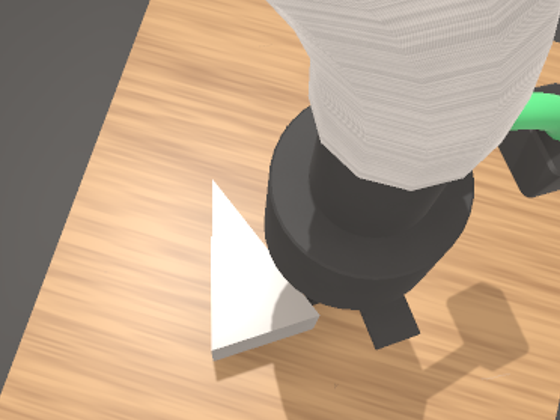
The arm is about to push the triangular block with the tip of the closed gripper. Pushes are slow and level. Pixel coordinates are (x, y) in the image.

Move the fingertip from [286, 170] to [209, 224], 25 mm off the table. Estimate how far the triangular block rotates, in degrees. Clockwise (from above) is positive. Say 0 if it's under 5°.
-24
